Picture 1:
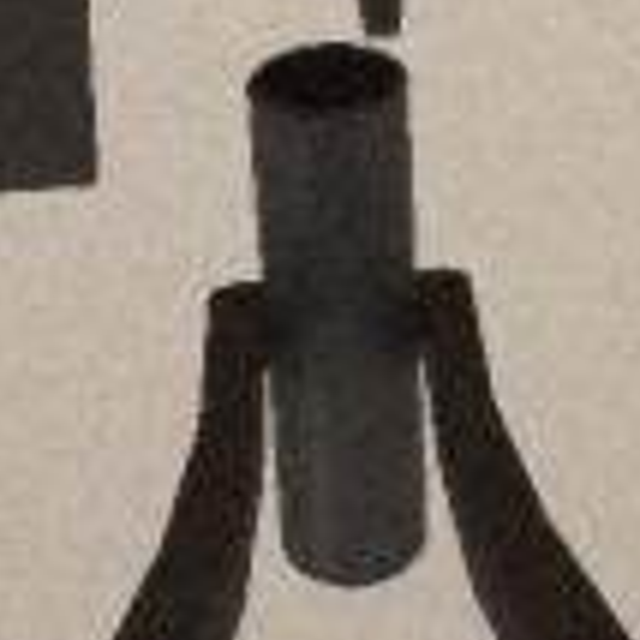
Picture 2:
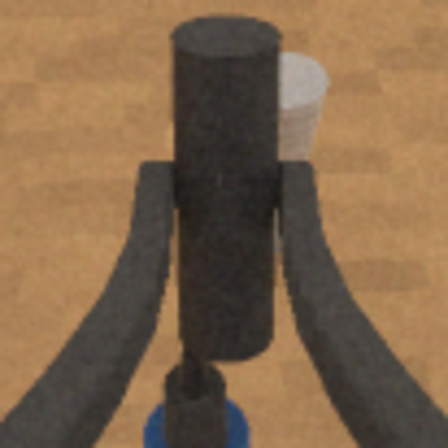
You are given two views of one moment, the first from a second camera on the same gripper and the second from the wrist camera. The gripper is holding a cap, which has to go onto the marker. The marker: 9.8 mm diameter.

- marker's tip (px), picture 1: [382, 36]
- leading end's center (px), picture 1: [327, 76]
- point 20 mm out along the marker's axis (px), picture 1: [400, 294]
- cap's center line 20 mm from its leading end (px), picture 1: [340, 298]
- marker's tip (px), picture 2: [192, 350]
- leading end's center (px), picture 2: [226, 335]
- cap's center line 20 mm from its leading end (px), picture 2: [226, 206]
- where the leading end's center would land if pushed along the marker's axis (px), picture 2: [226, 347]
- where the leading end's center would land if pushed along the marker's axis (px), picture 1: [324, 39]

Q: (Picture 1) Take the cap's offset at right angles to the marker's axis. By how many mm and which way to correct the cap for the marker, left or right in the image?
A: 5 mm right

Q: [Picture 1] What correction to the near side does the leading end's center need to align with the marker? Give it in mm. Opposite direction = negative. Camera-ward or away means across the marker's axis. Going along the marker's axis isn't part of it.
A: 0

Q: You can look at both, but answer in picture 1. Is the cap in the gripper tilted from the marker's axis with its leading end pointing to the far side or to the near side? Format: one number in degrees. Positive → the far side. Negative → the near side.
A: -17.6

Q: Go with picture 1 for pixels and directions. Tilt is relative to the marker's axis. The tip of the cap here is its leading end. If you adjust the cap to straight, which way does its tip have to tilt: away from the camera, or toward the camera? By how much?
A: Away from the camera, 17.6 degrees

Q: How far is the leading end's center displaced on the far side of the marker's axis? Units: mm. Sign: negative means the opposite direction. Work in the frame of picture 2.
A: 0
